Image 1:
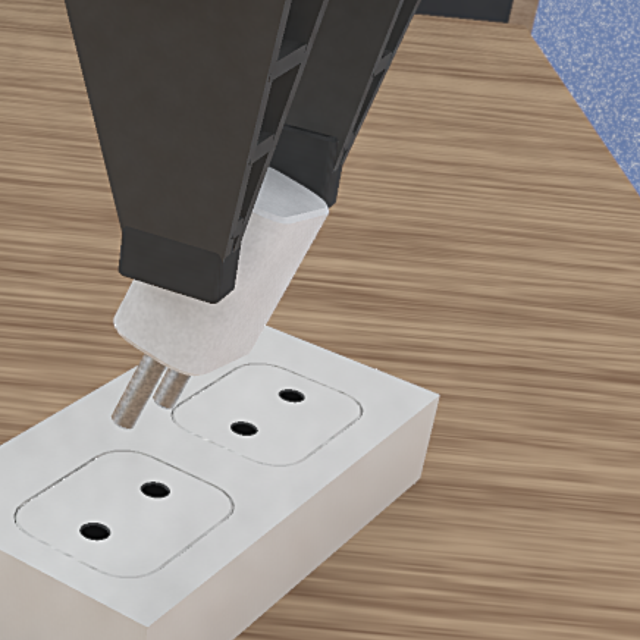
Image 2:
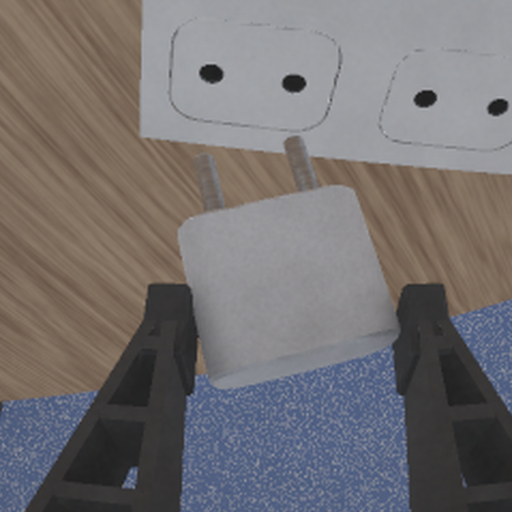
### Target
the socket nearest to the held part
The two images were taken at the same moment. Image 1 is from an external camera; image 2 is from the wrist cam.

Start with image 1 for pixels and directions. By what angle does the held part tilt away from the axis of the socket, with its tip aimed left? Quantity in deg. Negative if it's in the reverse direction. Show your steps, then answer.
Tip at [142, 413]
30 mm back along its center line: [221, 267]
If it were straight, that would be at [161, 259]
The difference has a component of 61.1 px right
At about 5.96 px/mm, that's 61.1 / 5.96 = 10.3 mm
Its back end leans asin(10.3 / 30) = 20° that way, so its tip points left
Final answer: 20
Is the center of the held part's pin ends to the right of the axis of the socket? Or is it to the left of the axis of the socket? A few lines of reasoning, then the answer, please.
Tip at [142, 413], socket at [125, 510]
Gap along the axis ≈ 21.1 mm
Pushed straight in, it lands at [130, 512]
Its miss has a component of 4.5 px right
Scale that way ≈ 5.43 px/mm
Offset = 4.5 / 5.43 = 0.8 mm
Final answer: right
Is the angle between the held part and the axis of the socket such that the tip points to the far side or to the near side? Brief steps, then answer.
If it were straight, the held part would be seen about 60° from end-on
It's seen about 69° from end-on
Its back end leans 69 - 60 = 9° to the far side, so its tip points to the near side
Final answer: near side
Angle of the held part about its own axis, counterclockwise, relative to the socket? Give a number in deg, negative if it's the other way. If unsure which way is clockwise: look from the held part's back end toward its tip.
8
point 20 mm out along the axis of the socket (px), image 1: [137, 417]
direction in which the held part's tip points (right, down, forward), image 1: [-0.43, 0.81, 0.39]
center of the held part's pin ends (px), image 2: [248, 148]
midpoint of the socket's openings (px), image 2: [252, 78]
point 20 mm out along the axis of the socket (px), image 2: [249, 141]
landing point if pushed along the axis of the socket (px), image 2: [252, 82]
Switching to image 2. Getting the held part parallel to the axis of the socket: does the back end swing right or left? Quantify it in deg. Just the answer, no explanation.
16° left
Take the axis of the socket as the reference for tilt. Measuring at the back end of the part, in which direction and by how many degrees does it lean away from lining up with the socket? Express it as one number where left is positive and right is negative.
-16°
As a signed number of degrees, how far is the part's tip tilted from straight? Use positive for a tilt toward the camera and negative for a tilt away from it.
+15°
